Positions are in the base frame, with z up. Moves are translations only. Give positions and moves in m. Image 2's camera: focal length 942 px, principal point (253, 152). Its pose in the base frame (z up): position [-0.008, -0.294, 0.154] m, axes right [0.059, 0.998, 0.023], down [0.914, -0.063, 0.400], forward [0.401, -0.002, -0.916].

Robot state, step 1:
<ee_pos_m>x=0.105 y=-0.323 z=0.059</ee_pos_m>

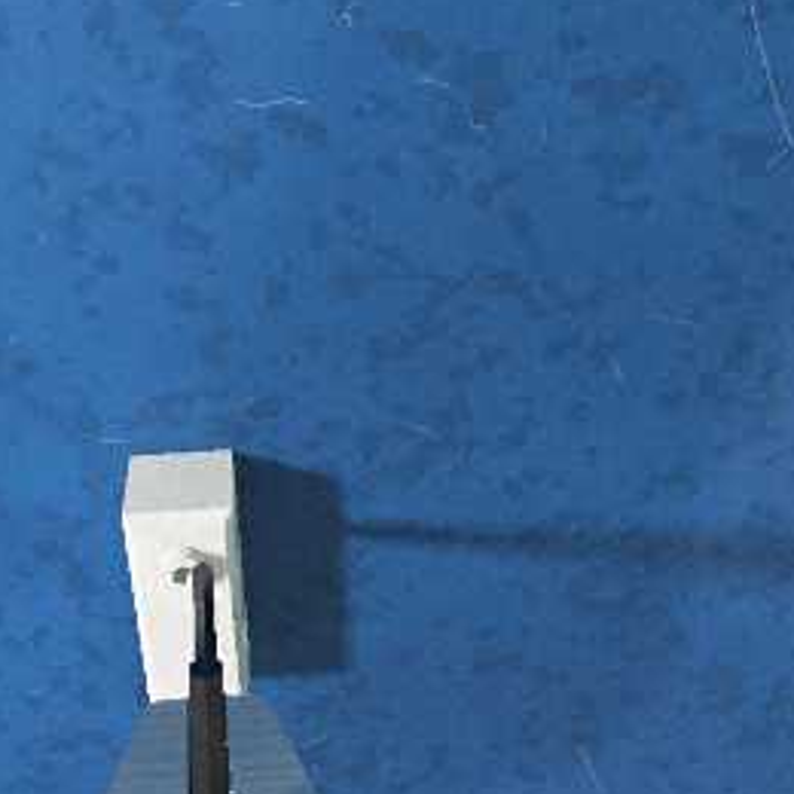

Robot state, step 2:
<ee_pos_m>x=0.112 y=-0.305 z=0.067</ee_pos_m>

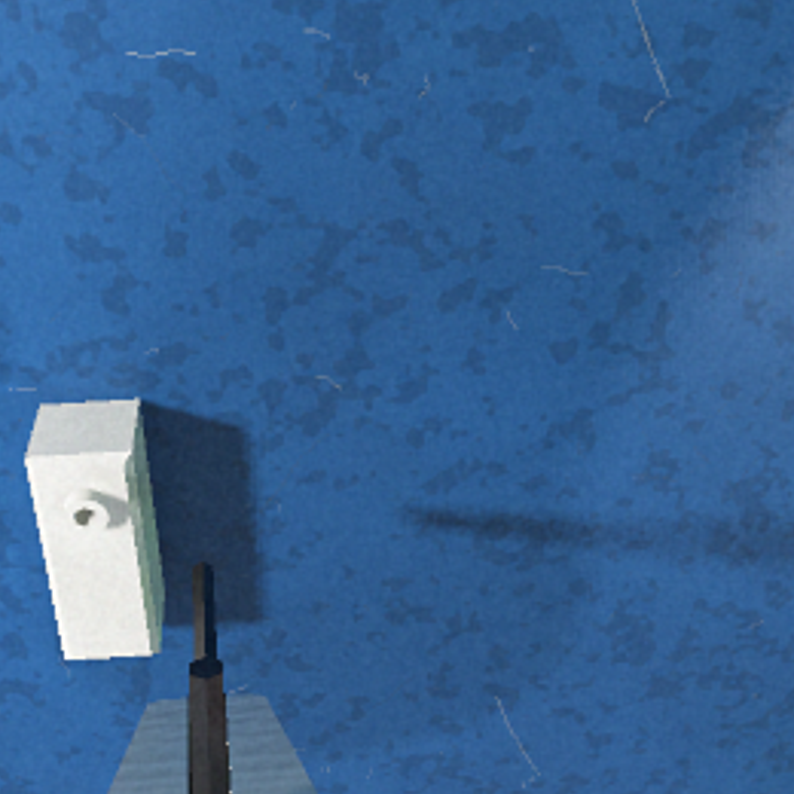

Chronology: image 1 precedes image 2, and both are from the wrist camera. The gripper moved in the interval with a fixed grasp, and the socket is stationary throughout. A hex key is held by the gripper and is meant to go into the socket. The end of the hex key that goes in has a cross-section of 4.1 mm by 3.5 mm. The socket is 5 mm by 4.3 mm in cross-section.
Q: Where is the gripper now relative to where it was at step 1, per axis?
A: x=0.007 y=0.018 z=0.008
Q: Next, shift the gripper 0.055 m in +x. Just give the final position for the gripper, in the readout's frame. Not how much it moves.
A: x=0.167 y=-0.305 z=0.067
